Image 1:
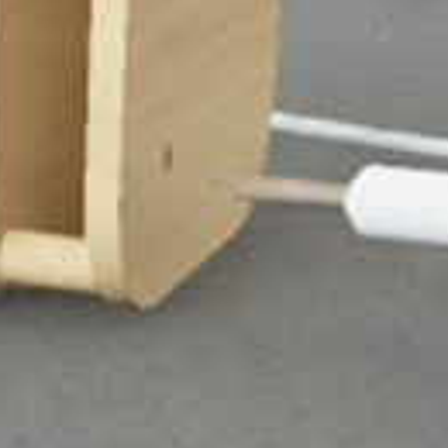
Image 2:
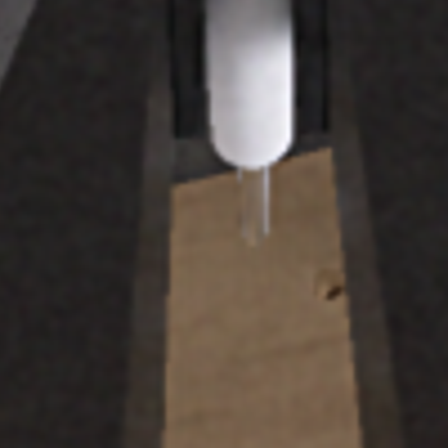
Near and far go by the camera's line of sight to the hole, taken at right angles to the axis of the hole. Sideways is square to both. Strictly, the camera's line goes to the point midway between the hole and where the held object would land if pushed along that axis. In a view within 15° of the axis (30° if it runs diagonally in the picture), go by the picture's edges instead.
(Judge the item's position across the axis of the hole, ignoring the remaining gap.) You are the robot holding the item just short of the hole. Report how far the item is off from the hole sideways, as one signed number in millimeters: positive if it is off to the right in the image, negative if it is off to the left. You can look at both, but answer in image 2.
-4 mm
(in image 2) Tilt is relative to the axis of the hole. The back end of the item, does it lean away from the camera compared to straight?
No
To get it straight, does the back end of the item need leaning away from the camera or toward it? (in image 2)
Away from the camera
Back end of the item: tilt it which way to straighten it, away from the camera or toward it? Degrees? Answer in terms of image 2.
Away from the camera, 13°
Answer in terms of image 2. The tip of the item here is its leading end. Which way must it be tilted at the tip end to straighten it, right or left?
right
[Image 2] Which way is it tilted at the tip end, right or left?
left
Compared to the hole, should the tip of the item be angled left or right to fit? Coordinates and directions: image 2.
Right.
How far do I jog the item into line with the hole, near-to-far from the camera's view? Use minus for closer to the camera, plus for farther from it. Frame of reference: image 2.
-6 mm
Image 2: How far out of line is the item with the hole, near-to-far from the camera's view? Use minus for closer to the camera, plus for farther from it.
+6 mm
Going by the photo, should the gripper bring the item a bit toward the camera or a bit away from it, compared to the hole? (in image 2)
A bit toward the camera, 6 mm.
